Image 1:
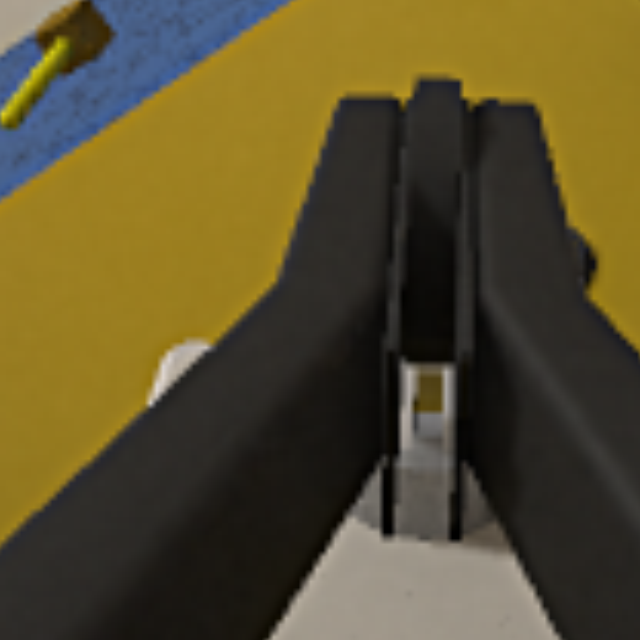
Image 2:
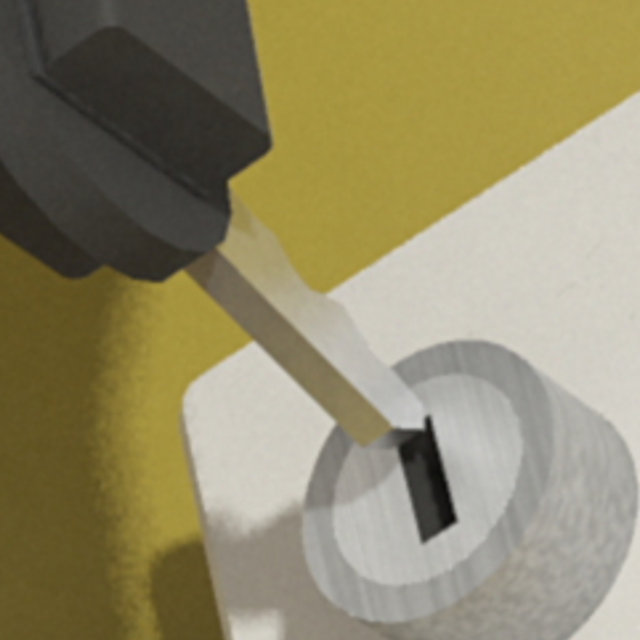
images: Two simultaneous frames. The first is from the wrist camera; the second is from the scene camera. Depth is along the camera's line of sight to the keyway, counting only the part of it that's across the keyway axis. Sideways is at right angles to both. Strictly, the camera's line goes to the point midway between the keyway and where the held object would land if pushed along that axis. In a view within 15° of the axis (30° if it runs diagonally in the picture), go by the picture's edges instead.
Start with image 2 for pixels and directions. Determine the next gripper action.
Tilt the gripped key's rear end 9° toward the bottom of the picture and 15° to the near side, pivoting on its tip. Move the gripped key 2 mm toward the bottom of the picture and 4 mm to the near side. Then slide it straight in.

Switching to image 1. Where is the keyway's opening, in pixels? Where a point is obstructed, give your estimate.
(428, 404)

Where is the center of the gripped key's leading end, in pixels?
(428, 426)

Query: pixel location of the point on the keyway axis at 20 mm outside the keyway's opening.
(434, 235)

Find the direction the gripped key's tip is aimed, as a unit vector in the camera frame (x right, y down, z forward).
[0.00, 0.76, 0.65]

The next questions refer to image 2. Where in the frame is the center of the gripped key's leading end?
(407, 427)

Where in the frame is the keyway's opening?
(426, 479)

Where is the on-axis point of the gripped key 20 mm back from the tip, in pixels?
(203, 222)

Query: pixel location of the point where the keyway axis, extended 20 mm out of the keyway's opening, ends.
(229, 344)

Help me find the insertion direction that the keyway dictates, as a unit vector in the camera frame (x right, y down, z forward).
[0.54, 0.41, 0.74]

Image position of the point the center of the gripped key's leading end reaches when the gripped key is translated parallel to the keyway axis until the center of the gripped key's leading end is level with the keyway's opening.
(412, 431)

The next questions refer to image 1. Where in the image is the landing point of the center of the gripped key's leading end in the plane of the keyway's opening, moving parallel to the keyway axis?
(427, 431)
